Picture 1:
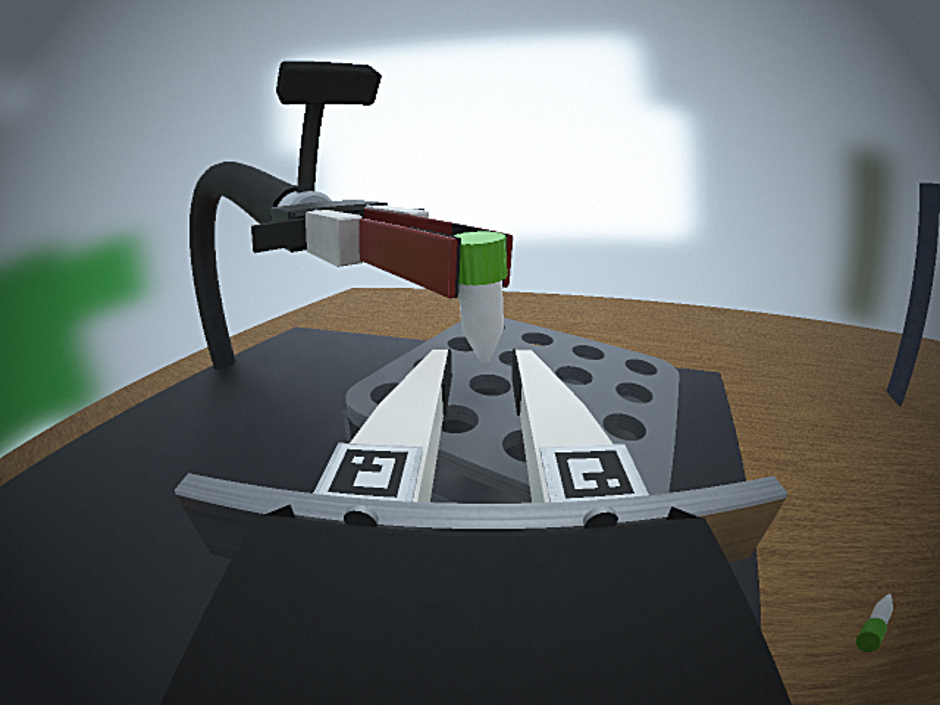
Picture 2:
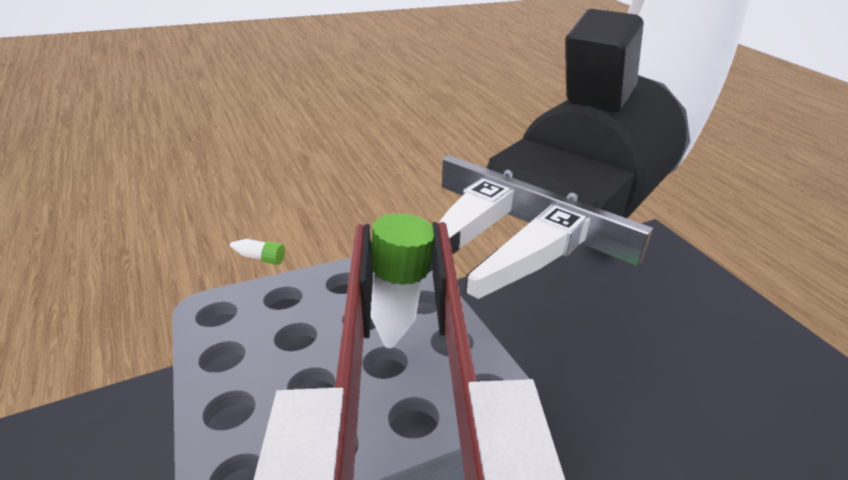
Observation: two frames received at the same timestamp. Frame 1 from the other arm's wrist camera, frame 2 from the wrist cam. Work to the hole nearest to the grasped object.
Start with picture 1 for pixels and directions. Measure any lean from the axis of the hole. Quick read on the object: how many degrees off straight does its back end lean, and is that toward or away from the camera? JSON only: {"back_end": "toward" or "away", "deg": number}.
{"back_end": "toward", "deg": 4}
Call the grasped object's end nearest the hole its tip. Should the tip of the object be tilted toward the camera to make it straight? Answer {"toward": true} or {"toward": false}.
{"toward": true}
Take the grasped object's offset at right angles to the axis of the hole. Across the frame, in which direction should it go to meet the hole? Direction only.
right
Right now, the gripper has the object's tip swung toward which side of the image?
Right
